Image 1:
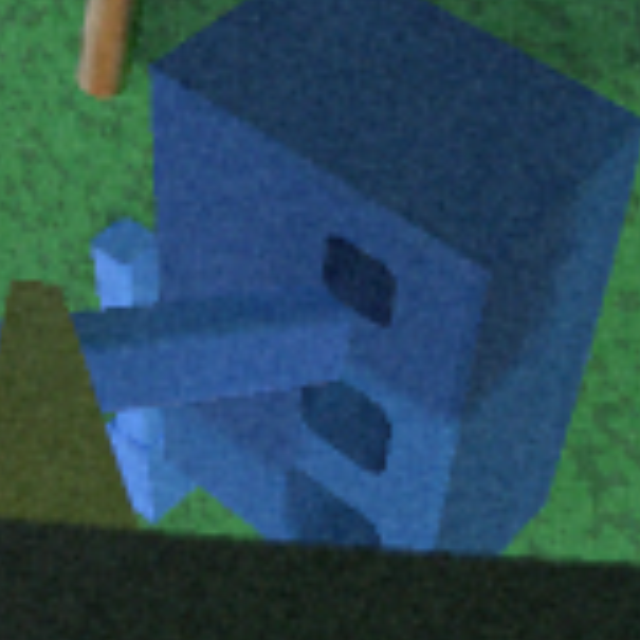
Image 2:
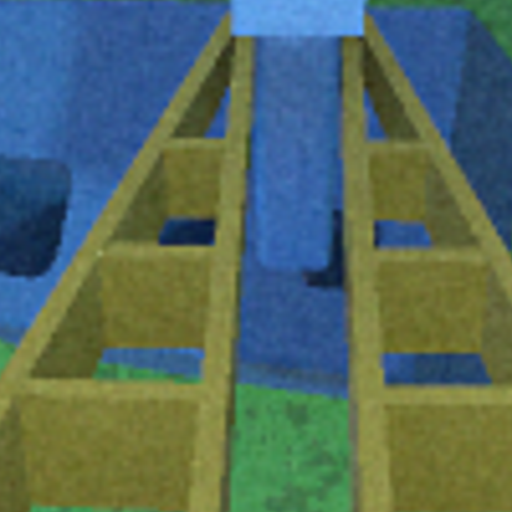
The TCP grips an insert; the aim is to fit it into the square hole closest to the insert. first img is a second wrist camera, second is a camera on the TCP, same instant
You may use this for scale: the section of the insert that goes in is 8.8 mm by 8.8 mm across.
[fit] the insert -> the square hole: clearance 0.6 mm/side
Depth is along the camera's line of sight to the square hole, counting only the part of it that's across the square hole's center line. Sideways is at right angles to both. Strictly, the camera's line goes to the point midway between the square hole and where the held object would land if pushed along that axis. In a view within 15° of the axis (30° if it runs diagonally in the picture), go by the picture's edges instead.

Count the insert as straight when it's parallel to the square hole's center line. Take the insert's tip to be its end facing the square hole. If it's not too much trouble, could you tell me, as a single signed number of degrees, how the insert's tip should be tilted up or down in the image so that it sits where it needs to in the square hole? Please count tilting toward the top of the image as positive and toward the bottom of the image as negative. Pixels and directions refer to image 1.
+27.1°
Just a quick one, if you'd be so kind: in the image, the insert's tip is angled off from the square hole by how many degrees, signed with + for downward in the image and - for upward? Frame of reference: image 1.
+27.1°
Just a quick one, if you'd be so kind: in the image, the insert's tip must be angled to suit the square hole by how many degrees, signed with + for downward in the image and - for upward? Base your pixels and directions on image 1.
-27.1°
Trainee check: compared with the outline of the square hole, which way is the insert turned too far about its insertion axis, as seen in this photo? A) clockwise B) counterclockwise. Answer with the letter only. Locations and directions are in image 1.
B
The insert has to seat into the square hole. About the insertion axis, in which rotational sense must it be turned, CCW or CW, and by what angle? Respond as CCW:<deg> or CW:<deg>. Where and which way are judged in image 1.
CW:13.5
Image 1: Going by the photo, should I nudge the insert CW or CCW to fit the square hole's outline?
Nudge it 13.5° CW.
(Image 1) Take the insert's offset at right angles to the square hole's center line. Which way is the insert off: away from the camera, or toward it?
away
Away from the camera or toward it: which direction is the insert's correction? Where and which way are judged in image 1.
Toward the camera.
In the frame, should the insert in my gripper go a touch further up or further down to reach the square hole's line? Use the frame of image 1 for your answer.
up
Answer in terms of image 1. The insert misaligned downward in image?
Yes
